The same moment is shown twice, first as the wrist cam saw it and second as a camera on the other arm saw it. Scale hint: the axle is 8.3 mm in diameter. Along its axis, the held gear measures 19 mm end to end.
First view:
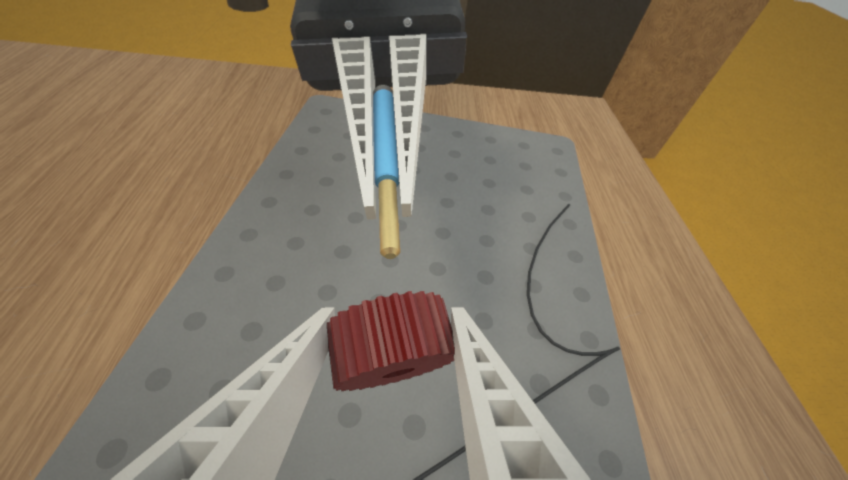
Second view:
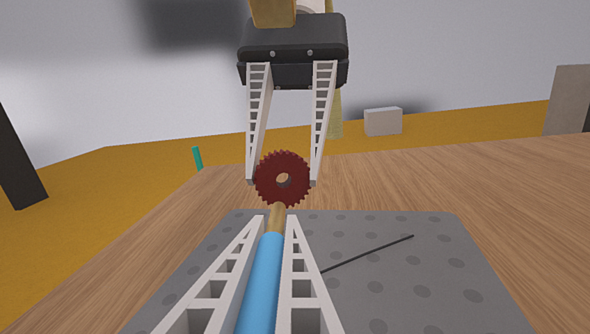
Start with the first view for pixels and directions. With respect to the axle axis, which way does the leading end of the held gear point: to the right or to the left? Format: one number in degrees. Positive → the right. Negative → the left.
-10
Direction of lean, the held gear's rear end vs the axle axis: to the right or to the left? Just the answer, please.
right
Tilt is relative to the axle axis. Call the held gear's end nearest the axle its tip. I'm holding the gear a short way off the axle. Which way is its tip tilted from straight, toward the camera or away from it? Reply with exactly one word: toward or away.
toward
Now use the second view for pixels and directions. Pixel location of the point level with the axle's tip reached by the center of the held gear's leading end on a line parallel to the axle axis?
[281, 194]
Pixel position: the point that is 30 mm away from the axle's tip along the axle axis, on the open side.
[281, 190]
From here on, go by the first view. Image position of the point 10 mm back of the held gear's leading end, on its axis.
[392, 344]
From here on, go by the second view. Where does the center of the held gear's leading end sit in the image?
[283, 180]
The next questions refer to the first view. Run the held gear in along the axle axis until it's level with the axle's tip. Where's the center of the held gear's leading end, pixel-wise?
[384, 246]
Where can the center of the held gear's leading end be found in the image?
[386, 315]
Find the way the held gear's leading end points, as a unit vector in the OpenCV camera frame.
[-0.25, -0.85, 0.46]
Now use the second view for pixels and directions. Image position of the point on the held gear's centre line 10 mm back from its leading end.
[282, 177]
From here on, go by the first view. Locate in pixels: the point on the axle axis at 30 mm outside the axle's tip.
[393, 328]
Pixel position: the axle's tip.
[390, 256]
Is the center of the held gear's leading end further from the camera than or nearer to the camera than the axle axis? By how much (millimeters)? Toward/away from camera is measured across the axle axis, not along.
7 mm nearer
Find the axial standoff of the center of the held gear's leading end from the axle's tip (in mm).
28
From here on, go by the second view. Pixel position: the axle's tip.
[278, 207]
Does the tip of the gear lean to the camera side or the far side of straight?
It leans to the camera side, by 7°.
